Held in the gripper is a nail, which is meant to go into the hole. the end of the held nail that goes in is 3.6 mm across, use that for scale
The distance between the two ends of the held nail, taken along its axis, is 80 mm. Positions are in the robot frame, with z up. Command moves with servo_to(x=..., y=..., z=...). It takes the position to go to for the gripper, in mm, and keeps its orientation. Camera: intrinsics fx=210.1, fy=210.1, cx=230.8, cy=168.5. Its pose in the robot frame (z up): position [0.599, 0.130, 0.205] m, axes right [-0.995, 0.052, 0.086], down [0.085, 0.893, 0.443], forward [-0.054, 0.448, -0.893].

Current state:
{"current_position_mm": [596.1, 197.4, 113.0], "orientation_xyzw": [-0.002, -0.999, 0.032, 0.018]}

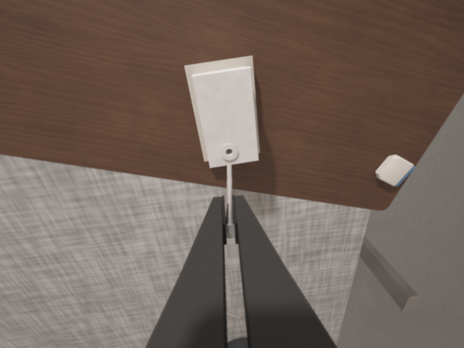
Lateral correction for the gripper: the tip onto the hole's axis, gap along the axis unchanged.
servo_to(x=595.5, y=189.2, z=113.0)
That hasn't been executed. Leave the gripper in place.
servo_to(x=596.1, y=197.4, z=113.0)
